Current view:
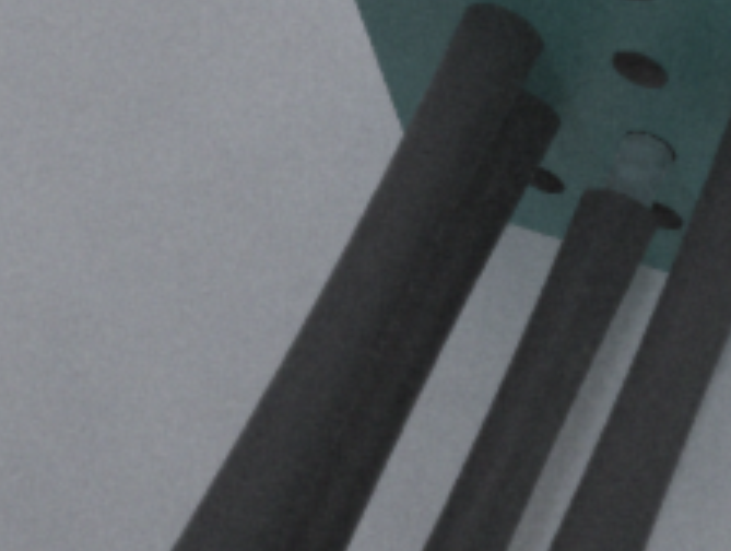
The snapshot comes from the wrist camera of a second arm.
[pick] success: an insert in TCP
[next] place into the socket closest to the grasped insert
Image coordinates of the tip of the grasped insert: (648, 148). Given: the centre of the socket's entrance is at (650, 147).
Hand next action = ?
It's lined up and straight, so push it straight in.
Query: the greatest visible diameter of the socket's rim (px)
56 px
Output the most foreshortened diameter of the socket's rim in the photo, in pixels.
26 px
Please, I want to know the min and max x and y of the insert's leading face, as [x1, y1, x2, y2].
[624, 132, 673, 163]
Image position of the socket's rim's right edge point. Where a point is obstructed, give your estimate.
(675, 159)
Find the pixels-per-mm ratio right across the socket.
8.5
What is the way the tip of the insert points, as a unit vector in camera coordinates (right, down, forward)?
[0.33, -0.81, 0.49]
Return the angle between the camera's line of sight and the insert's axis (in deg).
62°
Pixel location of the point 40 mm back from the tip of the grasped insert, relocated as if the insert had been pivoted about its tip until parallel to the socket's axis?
(510, 450)
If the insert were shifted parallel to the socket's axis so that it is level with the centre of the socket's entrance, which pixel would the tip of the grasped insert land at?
(649, 147)
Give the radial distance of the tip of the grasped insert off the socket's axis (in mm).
0.1 mm
